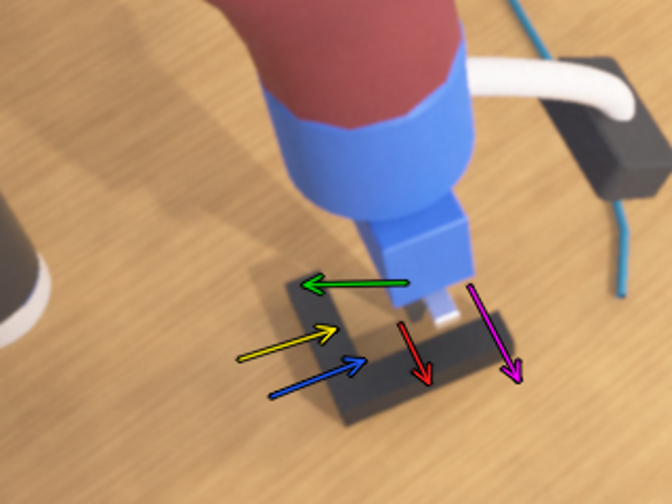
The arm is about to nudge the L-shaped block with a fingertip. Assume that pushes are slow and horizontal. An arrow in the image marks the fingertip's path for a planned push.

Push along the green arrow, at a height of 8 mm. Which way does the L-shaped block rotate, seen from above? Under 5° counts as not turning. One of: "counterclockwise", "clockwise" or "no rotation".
counterclockwise
